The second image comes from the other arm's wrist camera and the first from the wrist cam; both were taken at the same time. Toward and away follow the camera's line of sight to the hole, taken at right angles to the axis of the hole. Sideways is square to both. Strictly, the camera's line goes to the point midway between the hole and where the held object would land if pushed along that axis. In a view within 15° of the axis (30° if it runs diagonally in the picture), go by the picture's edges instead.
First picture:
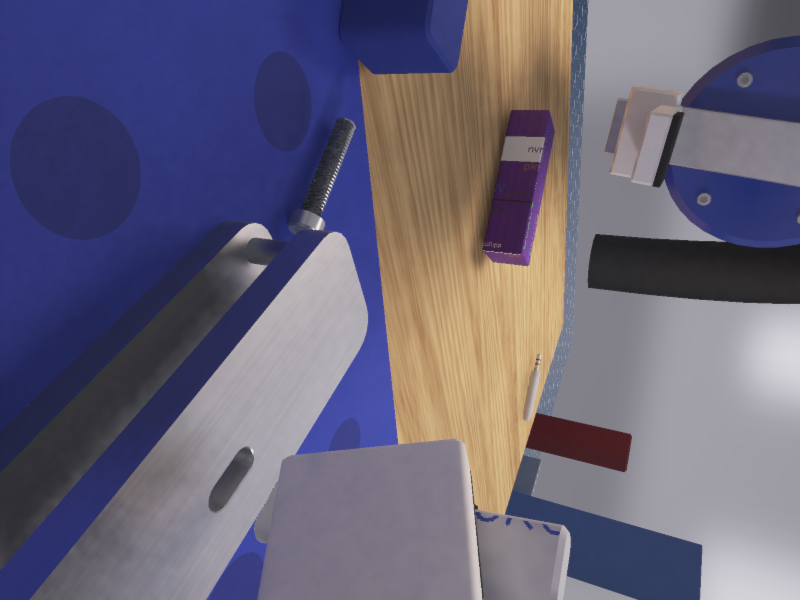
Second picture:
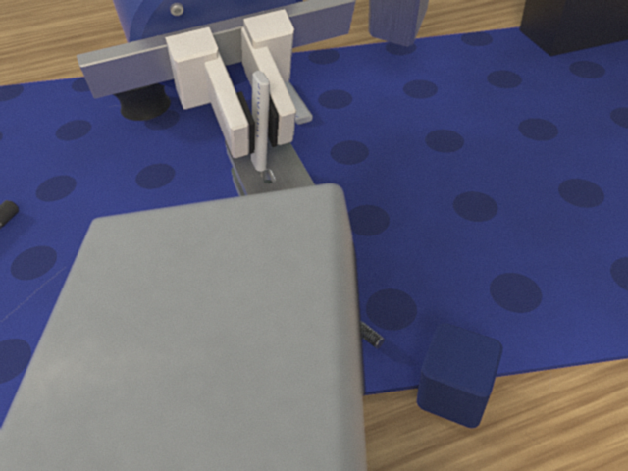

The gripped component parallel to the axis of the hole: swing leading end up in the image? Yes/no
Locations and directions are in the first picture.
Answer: Yes

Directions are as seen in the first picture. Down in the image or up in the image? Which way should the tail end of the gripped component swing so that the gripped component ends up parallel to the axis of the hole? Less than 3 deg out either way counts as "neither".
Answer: Down

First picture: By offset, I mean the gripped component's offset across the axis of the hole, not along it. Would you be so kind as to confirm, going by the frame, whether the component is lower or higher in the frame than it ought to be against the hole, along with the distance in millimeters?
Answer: Lower, 1.8 mm

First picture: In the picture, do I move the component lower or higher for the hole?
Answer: Move it higher in the picture.

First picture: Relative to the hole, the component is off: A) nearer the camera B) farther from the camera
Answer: B

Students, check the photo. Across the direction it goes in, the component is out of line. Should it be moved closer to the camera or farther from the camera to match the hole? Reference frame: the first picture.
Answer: Closer

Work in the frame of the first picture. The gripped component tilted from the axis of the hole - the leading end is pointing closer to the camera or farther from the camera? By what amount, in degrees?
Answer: Farther, 7 deg
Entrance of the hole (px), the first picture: (232, 478)
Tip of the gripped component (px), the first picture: (271, 506)
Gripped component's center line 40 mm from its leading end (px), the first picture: (552, 568)
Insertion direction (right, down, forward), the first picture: [-0.90, -0.15, 0.41]
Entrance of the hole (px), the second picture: (267, 176)
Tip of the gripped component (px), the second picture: (258, 164)
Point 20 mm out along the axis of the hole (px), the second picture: (261, 138)
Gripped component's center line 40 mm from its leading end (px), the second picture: (261, 80)
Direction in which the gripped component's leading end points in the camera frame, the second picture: [-0.10, 0.68, 0.72]
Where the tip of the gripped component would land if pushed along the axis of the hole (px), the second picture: (260, 176)
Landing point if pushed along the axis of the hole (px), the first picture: (235, 494)
